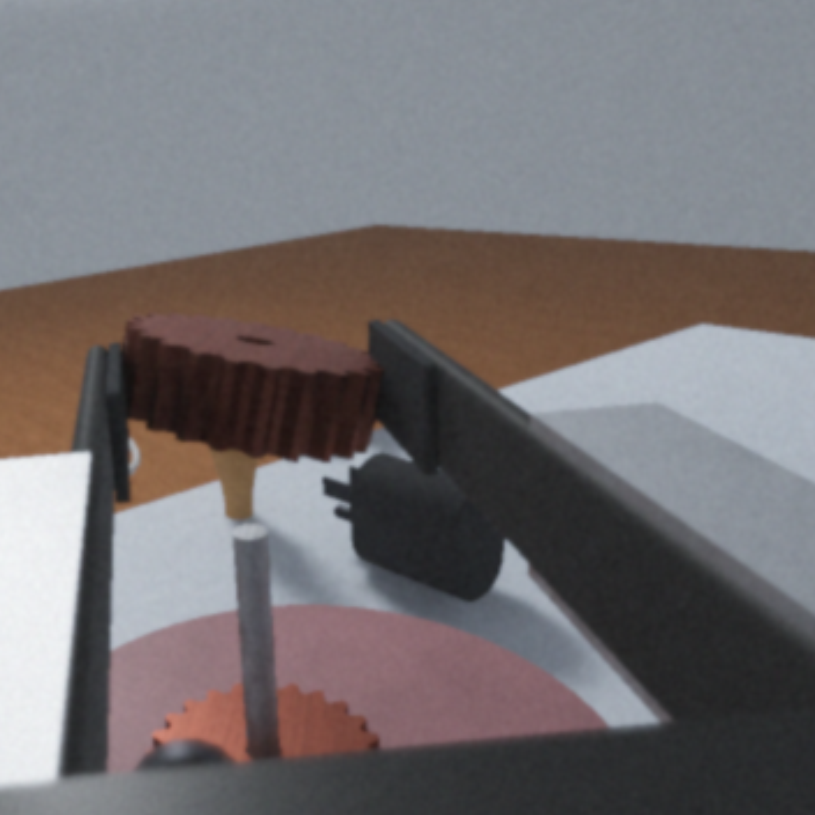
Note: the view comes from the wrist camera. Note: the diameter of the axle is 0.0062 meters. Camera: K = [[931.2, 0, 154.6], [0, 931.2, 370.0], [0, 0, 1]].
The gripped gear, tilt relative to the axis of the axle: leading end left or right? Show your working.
Leading end at (241, 419)
10 mm back along its center line: (251, 363)
If it were straight, that would be at (237, 363)
The difference has a component of 13.7 px right
At about 5.95 px/mm, that's 13.7 / 5.95 = 2.3 mm
Its top leans asin(2.3 / 10) = 13° that way, so its leading end points left
Answer: Left
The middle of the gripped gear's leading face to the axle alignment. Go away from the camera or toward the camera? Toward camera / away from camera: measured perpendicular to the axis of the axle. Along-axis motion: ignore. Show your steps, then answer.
Leading end at (241, 419), axle at (249, 531)
Gap along the axis ≈ 20.1 mm
Pushed straight on, it lands at (248, 527)
Its miss has a component of 4.2 px away from the camera
Scale that way ≈ 2.42 px/mm
Offset = 4.2 / 2.42 = 1.7 mm
Answer: Toward
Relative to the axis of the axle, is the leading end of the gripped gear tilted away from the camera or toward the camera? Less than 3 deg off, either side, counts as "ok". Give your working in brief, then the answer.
If it were straight, the gripped gear would be seen about 72° from end-on
It's seen about 76° from end-on
Its top leans 76 - 72 = 4° away from the camera, so its leading end points toward the camera
Answer: Toward
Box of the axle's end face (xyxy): [232, 524, 267, 539]
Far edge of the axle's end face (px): (249, 524)
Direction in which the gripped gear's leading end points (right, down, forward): [-0.15, 0.97, 0.21]
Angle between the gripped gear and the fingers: 92 deg
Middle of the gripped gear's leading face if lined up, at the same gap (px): (243, 422)
